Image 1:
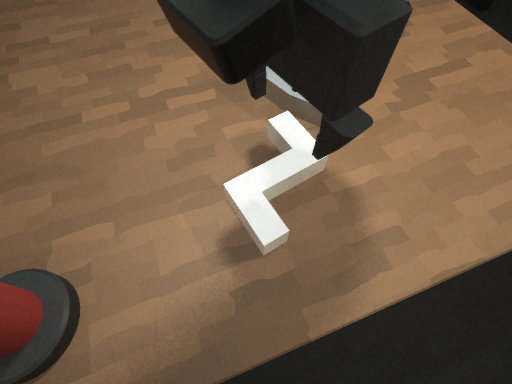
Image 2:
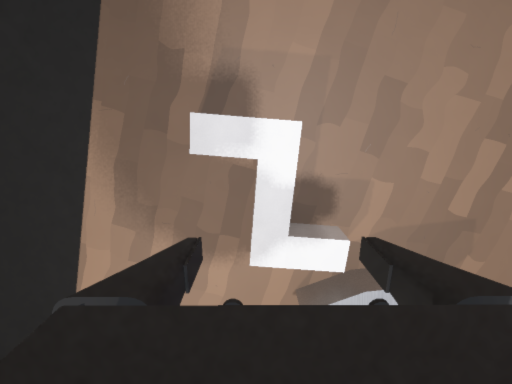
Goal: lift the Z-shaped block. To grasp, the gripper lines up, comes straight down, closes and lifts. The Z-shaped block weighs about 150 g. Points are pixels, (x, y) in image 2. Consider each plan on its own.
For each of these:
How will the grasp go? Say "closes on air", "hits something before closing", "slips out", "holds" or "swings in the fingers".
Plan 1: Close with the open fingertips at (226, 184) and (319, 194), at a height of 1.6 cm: holds
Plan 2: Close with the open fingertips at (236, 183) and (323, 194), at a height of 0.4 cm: holds
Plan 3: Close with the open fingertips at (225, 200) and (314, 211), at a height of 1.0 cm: holds
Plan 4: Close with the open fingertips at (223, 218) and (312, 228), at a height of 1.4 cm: hits something before closing
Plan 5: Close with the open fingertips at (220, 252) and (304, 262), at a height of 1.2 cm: hits something before closing
